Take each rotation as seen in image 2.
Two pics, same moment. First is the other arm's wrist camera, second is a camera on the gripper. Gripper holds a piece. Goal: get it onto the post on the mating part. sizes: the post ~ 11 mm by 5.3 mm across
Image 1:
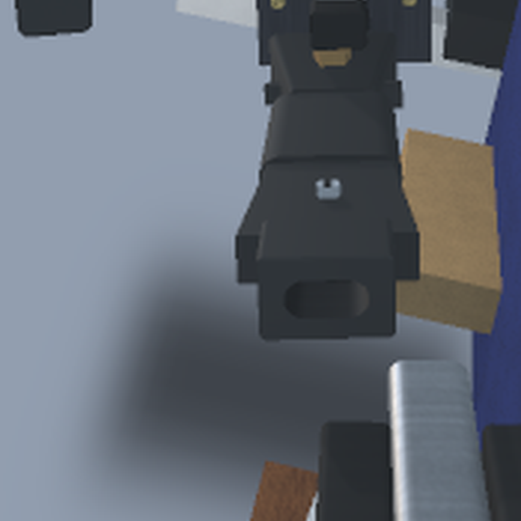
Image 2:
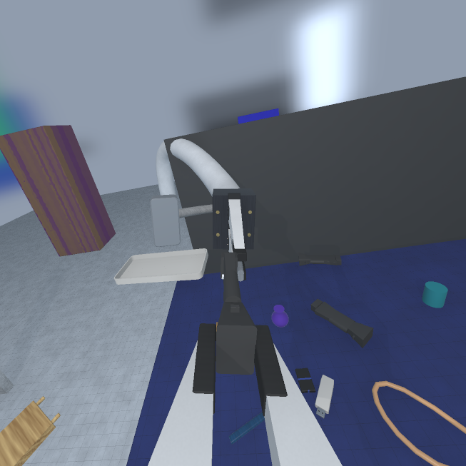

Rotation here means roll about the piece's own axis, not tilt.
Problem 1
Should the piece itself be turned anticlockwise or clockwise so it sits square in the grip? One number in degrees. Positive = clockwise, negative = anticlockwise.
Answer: 0.0
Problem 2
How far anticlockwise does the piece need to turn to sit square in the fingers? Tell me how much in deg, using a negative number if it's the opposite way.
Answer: 0.0
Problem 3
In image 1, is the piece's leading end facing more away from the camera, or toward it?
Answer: toward
